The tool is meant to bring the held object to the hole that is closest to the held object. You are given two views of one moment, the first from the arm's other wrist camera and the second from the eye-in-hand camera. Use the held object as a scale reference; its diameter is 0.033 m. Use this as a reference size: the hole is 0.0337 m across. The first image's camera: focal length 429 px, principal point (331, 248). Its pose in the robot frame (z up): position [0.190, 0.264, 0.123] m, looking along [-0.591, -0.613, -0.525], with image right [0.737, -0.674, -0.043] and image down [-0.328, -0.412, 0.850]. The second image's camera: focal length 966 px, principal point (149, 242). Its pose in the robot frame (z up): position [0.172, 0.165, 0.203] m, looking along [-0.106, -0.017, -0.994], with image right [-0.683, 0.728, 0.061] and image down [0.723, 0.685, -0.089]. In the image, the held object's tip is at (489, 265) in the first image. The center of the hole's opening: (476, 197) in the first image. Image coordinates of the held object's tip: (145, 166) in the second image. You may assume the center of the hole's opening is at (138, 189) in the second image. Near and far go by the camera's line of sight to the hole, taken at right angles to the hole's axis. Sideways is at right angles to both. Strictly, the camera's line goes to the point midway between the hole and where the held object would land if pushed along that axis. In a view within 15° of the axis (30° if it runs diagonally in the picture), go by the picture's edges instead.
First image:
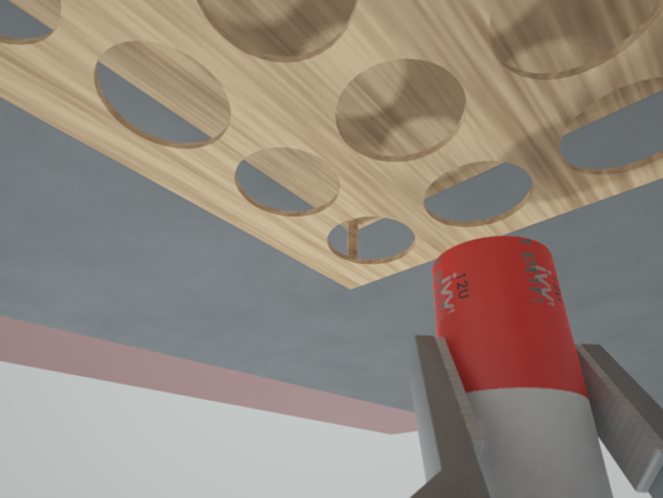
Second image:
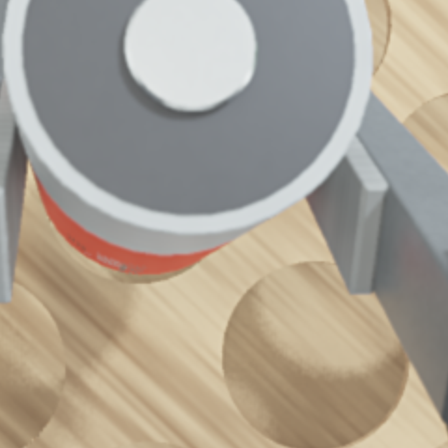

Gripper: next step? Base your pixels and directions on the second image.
It's lined up and straight, so guide it straight in.
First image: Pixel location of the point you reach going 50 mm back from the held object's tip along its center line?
(520, 455)
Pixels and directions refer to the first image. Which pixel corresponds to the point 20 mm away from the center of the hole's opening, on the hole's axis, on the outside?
(485, 250)
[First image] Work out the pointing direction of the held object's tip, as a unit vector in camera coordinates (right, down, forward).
[0.05, -0.85, 0.52]
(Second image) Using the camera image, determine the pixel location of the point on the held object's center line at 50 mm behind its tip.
(178, 80)
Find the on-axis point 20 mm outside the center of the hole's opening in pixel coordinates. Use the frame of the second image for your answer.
(145, 170)
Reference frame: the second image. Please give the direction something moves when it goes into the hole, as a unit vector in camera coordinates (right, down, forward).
[-0.06, 0.09, 0.99]
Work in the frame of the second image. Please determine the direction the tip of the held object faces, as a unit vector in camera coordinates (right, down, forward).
[-0.07, 0.09, 0.99]
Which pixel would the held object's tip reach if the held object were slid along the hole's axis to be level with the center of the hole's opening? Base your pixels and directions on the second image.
(137, 190)
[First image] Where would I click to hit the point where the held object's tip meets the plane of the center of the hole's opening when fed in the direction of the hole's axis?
(477, 197)
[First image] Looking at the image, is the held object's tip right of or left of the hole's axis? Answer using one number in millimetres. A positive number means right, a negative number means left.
0.3
